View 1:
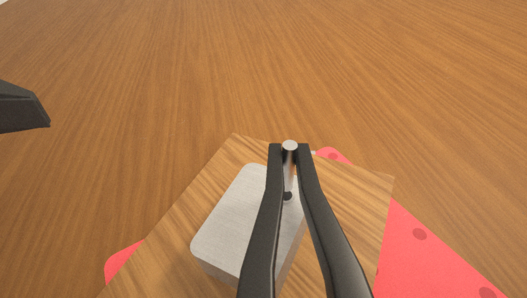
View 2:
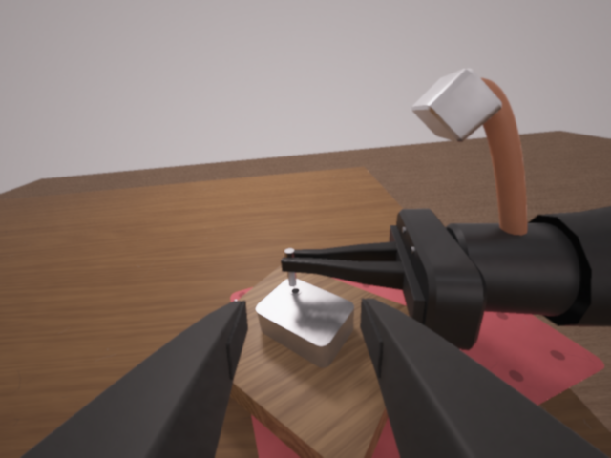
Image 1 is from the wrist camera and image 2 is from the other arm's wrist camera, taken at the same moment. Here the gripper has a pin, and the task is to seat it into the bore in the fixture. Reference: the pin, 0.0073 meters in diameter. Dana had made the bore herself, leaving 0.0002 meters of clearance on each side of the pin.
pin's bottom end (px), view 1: (286, 186)
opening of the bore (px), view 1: (285, 195)
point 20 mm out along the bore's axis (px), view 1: (284, 172)
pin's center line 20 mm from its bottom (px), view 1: (288, 162)
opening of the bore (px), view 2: (295, 290)
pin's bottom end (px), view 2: (292, 284)
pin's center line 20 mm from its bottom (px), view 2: (290, 264)
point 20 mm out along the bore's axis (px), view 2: (293, 271)
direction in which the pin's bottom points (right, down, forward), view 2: [0.07, 0.92, 0.38]
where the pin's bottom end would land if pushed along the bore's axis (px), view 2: (293, 289)
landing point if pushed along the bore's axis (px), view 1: (286, 192)
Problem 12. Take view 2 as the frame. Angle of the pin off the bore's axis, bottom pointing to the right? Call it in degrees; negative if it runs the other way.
-1
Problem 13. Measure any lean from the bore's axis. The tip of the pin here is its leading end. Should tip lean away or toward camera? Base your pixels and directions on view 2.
away
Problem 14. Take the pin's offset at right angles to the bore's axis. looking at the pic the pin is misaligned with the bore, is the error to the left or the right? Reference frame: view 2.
to the left
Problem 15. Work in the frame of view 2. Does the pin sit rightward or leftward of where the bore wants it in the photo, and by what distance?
Leftward, 2 mm
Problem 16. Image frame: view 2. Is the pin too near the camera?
No
